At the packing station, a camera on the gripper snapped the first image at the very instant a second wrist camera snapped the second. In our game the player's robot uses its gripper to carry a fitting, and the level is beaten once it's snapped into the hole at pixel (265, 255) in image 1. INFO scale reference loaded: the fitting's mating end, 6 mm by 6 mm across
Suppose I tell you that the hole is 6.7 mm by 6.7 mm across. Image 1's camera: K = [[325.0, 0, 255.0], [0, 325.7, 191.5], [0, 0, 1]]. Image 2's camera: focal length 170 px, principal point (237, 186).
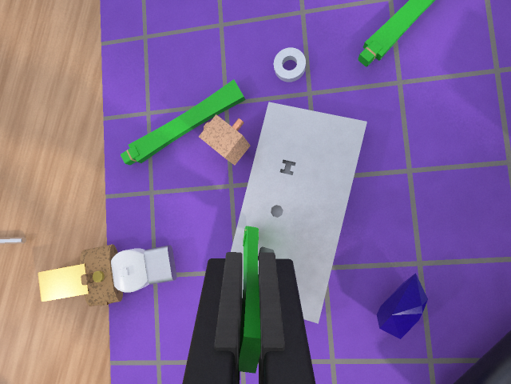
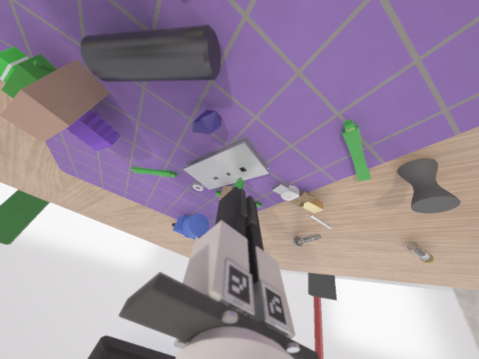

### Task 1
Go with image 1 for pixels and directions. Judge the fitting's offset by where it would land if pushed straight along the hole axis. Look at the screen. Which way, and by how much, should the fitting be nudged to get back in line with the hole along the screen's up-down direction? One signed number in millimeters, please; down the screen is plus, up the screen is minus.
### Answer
+10.4 mm

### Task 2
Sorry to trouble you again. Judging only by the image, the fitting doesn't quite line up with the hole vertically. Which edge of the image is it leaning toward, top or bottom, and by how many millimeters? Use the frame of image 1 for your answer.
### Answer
Top, 10.4 mm

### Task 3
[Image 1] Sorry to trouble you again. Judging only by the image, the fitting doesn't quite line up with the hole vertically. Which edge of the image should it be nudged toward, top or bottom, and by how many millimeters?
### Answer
Bottom, 10.4 mm

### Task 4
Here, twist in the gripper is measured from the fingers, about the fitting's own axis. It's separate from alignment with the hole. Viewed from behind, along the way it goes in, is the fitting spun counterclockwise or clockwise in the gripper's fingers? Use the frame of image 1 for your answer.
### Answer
clockwise

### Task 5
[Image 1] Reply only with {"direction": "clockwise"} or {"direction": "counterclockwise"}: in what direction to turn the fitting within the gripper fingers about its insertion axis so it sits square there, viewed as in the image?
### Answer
{"direction": "counterclockwise"}

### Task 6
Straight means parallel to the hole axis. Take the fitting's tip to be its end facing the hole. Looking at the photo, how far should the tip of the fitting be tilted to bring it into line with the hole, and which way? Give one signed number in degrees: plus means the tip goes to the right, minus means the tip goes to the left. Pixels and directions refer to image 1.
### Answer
8.4°

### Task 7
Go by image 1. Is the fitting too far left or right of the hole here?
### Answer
left

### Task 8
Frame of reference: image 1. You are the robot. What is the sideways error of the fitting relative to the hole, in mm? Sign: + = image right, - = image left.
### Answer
-5.9 mm

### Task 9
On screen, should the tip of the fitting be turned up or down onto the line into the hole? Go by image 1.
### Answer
down

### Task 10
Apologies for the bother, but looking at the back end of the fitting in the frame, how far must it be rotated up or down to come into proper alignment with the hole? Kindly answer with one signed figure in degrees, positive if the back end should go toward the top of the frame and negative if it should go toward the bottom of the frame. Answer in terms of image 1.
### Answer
+22.1°

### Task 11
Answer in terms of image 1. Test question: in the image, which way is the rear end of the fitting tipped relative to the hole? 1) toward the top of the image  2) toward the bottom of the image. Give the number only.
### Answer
2
